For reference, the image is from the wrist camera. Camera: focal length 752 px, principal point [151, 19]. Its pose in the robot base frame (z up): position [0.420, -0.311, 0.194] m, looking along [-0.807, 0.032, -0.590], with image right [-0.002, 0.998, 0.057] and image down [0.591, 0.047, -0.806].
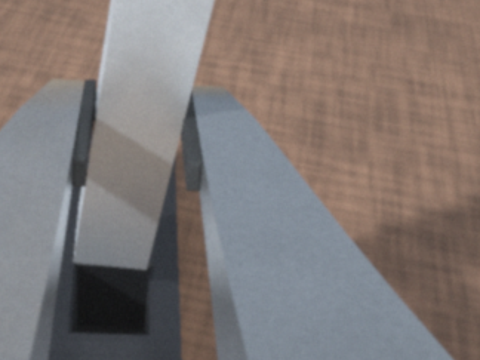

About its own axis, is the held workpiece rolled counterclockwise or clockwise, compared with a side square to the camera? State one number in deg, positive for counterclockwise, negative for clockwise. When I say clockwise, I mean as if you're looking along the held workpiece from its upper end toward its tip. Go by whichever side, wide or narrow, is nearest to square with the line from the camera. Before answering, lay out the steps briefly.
Across its tip, its midline runs from [76, 233] to [146, 240]
Square to the camera, that would run from [76, 230] to [146, 244]
So it's rolled about 7° counterclockwise
=> 7
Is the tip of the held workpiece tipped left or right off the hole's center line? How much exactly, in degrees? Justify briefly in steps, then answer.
Tip at [111, 237]
50 mm back along its center line: [154, 22]
If it were straight, that would be at [120, 22]
The difference has a component of 34.3 px right
At about 6.75 px/mm, that's 34.3 / 6.75 = 5.1 mm
Its upper end leans asin(5.1 / 50) = 6° that way, so its tip points left
=> Left, 6 degrees
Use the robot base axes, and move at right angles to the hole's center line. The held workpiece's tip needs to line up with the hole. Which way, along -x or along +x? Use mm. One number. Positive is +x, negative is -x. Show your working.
Move right ≈ 0.6 mm, along [-0.01, 1.00, 0.00]
Move farther from the camera ≈ -5.4 mm, along [-1.00, -0.01, 0.00]
x: 0.6 × -0.01 + -5.4 × -1.0 = 5.4 mm
=> 5.4
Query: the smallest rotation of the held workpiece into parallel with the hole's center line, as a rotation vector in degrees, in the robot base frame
[6, 1, 0]
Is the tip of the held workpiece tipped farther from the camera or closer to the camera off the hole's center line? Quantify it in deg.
Closer, 1 degree
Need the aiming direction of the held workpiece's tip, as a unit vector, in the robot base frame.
[0.01, -0.10, -0.99]
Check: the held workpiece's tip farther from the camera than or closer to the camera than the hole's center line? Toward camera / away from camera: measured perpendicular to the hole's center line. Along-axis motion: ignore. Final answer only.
Farther
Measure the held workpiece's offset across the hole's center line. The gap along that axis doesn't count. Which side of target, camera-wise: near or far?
Far.
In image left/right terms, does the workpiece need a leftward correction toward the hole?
No
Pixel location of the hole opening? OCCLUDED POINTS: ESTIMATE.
[112, 296]
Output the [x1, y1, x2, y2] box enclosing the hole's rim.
[70, 262, 150, 332]
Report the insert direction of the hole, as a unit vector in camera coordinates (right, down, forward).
[-0.06, 0.81, 0.59]
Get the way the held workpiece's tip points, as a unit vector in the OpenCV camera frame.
[-0.16, 0.80, 0.57]
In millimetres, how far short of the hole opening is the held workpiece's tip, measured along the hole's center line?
10.5 mm
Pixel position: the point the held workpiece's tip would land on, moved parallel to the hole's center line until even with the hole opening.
[109, 271]
